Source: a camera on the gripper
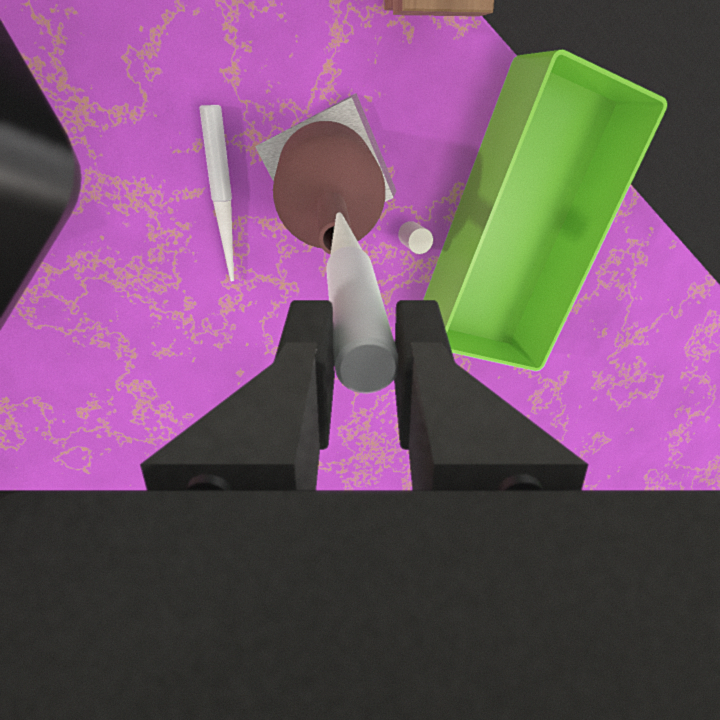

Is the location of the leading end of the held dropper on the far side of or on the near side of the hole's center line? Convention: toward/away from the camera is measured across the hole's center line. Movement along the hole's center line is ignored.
Near side

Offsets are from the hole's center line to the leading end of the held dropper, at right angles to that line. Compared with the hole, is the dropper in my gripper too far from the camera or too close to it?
It's too close to the camera.

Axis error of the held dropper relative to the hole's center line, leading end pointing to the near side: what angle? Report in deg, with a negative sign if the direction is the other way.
0.0
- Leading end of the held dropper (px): [339, 215]
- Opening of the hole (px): [336, 239]
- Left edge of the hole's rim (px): [323, 241]
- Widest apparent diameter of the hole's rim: 27 px
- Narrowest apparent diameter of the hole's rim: 26 px
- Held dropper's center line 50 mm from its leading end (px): [348, 262]
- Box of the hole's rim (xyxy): [323, 225, 349, 252]
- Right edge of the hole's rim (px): [349, 236]
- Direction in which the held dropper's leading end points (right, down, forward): [-0.09, -0.49, 0.86]
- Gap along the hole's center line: 33.5 mm
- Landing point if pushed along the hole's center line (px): [335, 194]
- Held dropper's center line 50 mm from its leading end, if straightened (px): [348, 262]
